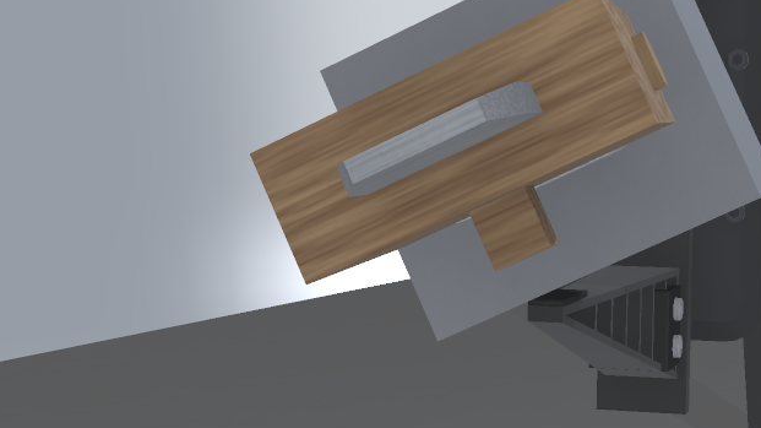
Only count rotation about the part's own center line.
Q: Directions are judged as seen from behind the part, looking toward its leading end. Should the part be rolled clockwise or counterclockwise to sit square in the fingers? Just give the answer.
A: counterclockwise
